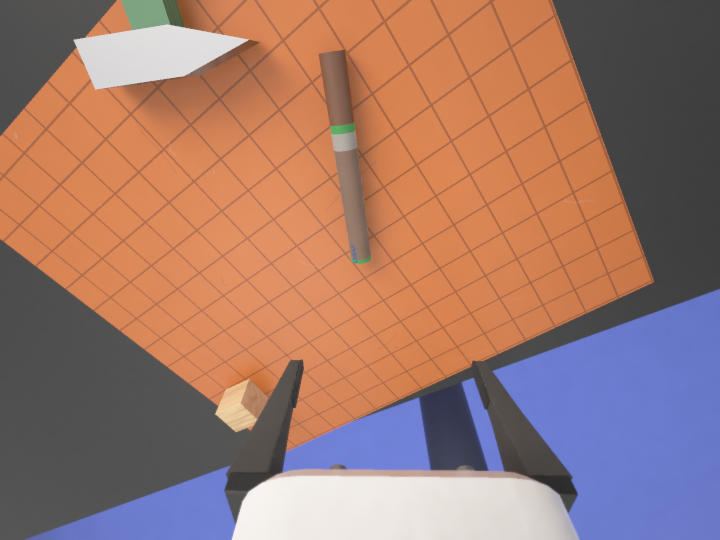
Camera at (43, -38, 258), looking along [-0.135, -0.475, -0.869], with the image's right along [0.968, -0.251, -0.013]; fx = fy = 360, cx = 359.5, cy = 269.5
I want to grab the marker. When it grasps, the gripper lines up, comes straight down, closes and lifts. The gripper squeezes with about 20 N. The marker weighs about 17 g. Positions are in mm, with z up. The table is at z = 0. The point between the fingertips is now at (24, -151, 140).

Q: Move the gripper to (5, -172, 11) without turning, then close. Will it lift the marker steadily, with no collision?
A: No

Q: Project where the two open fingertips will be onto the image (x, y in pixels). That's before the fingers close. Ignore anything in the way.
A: (313, 269) and (407, 269)

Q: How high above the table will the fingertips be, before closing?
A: 11 mm

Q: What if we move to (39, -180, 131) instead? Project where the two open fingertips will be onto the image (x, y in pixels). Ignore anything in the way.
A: (353, 386) and (503, 387)

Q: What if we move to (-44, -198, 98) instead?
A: (235, 388) and (352, 388)

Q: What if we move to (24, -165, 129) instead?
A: (316, 367) and (468, 368)

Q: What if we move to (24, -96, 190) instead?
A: (201, 347) and (499, 349)

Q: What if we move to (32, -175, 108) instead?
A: (340, 349) and (476, 350)

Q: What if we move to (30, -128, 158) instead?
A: (292, 350) and (495, 351)

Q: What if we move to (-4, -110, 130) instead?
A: (213, 289) and (388, 289)

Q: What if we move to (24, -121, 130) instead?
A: (283, 294) and (457, 295)
